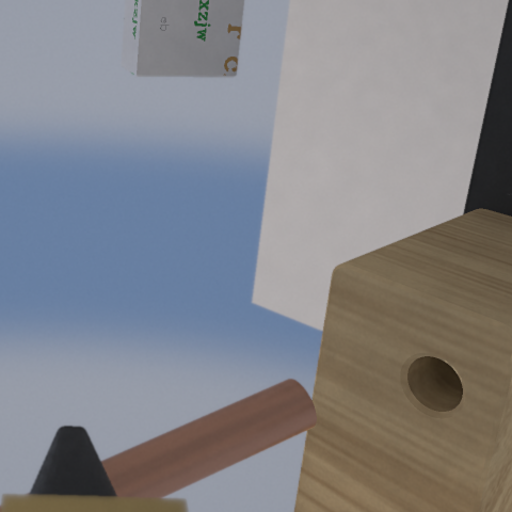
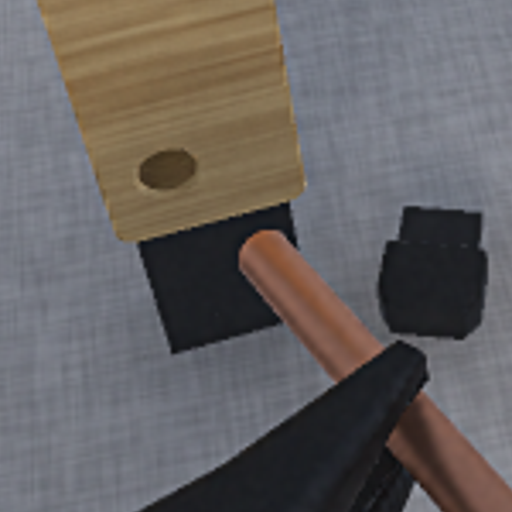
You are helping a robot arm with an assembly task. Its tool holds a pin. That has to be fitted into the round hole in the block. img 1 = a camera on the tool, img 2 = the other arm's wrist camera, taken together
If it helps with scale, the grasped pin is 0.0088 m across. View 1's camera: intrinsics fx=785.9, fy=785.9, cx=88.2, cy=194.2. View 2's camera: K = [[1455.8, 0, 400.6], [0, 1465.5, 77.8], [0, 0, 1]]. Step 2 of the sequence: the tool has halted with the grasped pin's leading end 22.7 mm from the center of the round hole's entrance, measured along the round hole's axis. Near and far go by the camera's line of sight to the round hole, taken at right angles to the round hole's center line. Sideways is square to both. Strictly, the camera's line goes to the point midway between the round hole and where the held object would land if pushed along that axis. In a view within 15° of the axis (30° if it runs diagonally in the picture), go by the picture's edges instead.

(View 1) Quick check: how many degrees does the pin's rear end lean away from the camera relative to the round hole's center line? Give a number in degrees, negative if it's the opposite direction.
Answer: 20
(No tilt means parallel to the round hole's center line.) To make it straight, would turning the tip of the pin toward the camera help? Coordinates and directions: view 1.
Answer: No
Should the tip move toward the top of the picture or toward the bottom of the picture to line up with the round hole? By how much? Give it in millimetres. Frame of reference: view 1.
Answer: Down, 8.6 mm
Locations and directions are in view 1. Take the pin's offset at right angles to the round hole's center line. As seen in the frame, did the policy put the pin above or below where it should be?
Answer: Above
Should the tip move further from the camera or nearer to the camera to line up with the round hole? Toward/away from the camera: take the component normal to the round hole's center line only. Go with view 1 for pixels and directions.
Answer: Nearer
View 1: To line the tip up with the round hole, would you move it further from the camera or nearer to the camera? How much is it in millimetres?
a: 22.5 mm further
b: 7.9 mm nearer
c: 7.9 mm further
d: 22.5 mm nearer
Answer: b
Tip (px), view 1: (299, 403)
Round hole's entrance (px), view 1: (431, 385)
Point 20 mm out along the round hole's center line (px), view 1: (371, 425)
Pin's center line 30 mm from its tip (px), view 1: (144, 473)
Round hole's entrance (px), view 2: (168, 173)
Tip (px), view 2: (262, 253)
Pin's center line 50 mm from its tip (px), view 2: (426, 442)
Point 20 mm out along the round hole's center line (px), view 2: (190, 264)
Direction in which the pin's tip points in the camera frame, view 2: [-0.52, -0.42, 0.75]
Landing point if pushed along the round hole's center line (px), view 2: (234, 152)
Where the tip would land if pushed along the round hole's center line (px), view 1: (371, 362)
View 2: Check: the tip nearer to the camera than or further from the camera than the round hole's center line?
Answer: Nearer
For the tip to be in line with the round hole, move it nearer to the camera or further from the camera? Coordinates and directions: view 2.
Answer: Further
